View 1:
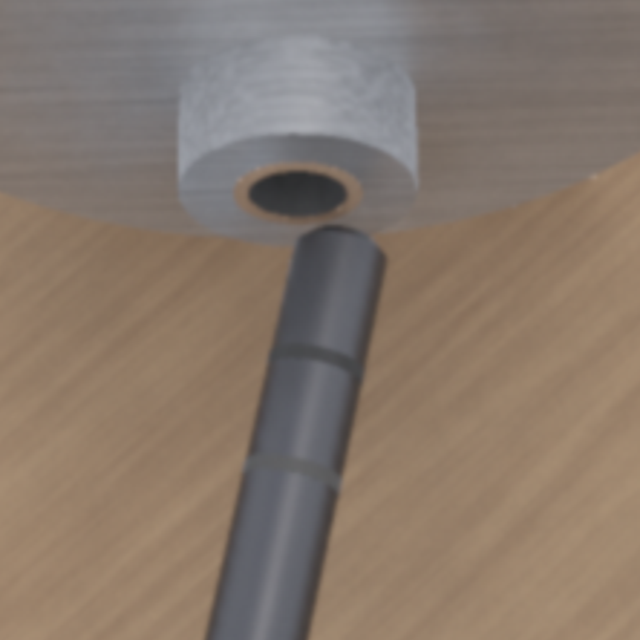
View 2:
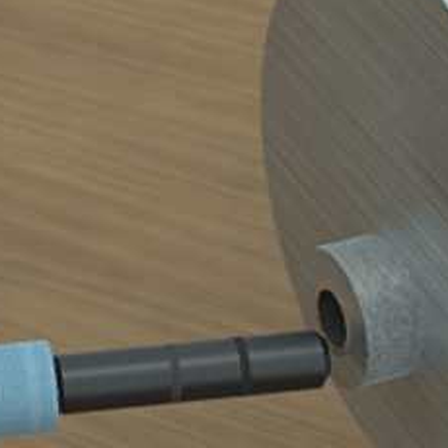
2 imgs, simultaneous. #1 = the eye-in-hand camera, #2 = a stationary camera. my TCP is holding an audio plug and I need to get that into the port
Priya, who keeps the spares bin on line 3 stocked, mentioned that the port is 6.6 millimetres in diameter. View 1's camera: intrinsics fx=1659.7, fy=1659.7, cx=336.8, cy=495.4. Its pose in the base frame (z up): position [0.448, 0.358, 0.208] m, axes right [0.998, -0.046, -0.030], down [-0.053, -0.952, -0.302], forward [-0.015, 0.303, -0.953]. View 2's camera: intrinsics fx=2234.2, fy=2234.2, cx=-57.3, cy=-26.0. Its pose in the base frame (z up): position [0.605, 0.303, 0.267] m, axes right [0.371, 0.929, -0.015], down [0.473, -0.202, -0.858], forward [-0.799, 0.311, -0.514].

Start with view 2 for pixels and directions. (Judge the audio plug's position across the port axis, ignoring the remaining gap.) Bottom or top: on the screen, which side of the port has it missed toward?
bottom
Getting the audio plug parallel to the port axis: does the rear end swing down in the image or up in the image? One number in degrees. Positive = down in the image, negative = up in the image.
8
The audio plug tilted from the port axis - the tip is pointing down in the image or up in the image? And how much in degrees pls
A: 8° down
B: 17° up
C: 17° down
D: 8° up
A
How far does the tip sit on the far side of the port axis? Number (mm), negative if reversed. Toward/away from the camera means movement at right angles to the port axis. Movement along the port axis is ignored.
-0.3
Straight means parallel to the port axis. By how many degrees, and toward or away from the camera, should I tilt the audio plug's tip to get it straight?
8 degrees, away from the camera.
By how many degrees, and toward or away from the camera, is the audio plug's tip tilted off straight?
8 degrees, toward the camera.
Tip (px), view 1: (343, 240)
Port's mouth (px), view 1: (297, 194)
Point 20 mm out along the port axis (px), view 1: (298, 485)
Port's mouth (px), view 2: (332, 318)
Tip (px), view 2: (325, 358)
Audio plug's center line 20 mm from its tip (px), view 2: (142, 376)
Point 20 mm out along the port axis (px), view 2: (163, 361)
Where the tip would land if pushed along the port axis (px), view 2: (343, 353)
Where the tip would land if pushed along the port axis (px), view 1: (343, 211)
